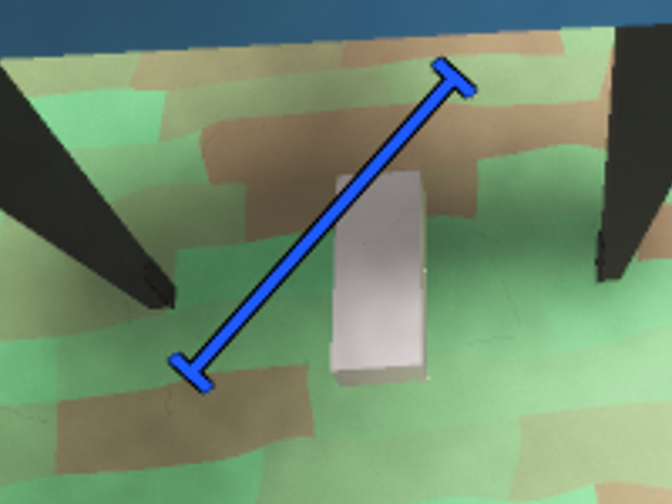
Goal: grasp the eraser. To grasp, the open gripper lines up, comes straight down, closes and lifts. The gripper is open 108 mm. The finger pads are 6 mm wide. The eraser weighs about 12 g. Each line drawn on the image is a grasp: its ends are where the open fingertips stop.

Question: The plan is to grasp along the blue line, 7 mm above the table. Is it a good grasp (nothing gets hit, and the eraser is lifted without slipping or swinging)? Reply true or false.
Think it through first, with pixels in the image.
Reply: Open fingertips: (190, 372) and (454, 77)
Way in: clear.
The fingers overlap it by 5 mm from their tips.
They meet a corner or a slope.
That's too steep for friction to hold.
Answer: false
